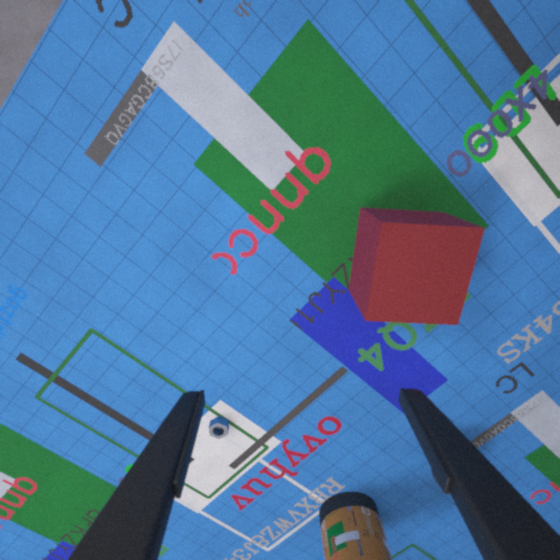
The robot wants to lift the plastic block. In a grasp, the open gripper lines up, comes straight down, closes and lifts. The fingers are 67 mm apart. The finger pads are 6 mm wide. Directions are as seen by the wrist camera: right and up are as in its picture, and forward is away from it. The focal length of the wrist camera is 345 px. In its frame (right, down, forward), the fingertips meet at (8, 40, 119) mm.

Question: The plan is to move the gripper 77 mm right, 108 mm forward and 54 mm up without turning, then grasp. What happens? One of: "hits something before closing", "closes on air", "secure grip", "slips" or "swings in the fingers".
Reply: secure grip

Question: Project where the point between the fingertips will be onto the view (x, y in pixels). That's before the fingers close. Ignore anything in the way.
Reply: (408, 257)

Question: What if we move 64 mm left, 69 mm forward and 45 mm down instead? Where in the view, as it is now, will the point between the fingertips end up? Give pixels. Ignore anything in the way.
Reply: (177, 435)

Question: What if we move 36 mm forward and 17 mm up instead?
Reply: (297, 330)

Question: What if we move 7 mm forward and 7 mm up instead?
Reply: (301, 370)

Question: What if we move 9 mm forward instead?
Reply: (301, 387)
